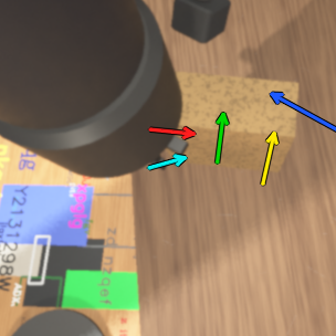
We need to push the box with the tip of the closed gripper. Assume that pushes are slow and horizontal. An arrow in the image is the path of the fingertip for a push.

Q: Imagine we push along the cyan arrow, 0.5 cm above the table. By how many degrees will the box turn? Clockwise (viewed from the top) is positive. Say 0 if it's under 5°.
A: 0
